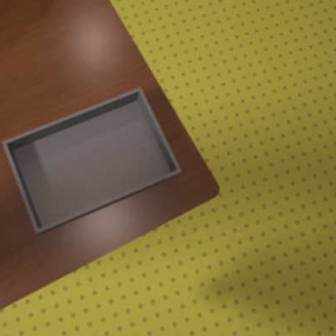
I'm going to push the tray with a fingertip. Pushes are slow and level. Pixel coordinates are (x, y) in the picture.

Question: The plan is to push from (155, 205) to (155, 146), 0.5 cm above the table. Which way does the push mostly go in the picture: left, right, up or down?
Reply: up

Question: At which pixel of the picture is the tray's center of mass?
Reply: (92, 161)

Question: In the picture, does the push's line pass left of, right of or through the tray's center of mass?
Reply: Right of it

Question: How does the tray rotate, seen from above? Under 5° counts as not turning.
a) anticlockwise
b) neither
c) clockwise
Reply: a
